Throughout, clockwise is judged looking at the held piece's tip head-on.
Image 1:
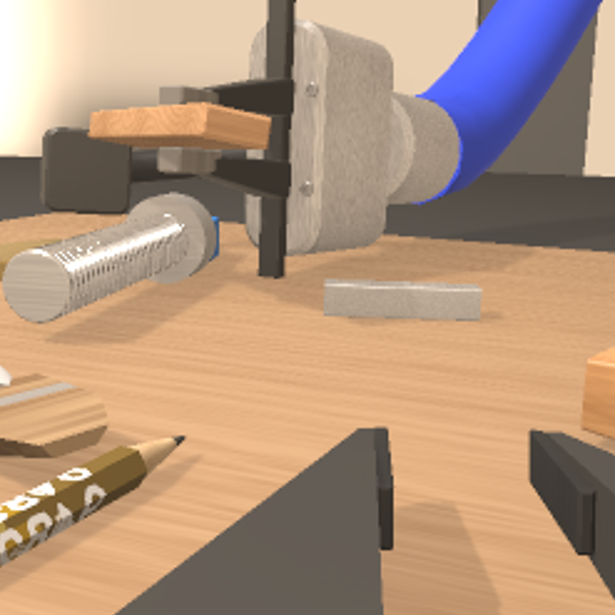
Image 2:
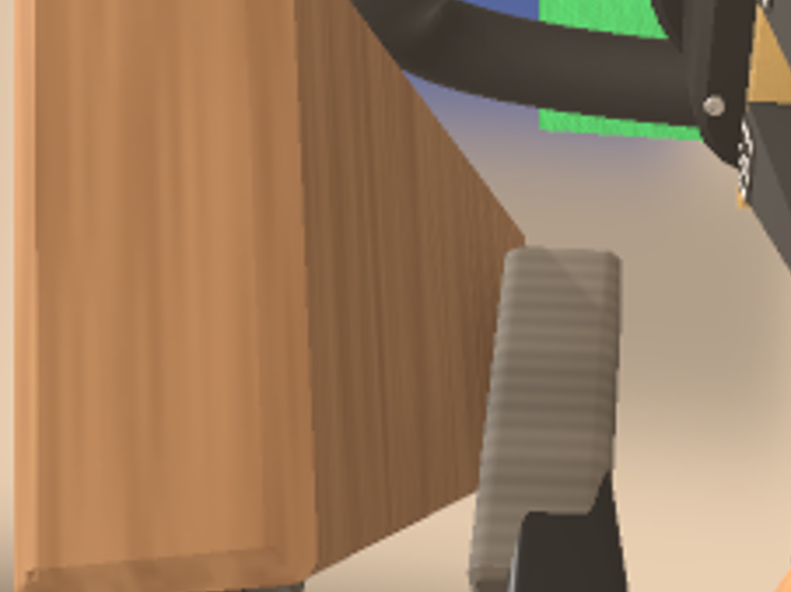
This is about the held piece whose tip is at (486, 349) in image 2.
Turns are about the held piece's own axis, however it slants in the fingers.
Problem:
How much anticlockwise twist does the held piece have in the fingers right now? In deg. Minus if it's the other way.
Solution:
-7
